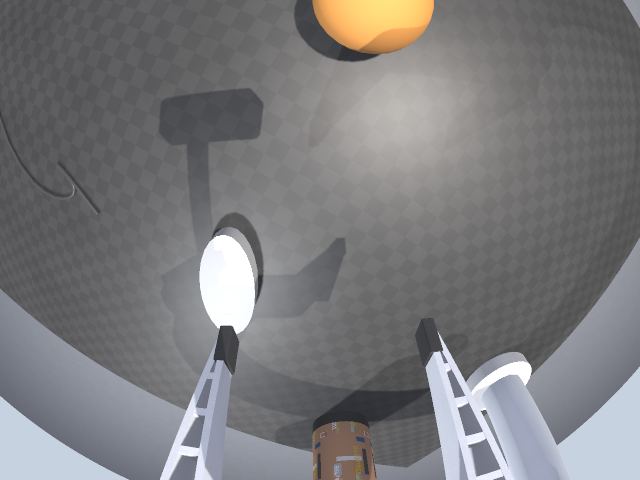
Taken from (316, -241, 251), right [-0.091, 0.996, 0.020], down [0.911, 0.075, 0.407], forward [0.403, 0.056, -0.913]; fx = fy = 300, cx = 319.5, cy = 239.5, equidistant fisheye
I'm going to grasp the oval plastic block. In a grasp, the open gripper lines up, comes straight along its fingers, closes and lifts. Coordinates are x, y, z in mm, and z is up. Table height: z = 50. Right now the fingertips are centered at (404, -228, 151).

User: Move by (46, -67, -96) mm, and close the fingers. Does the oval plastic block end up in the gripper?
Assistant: Yes.

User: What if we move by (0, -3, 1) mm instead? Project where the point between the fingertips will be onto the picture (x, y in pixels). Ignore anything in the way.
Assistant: (321, 333)

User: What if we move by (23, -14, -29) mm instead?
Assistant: (297, 327)

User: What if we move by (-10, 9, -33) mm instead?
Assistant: (344, 277)

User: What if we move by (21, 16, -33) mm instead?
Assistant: (348, 324)
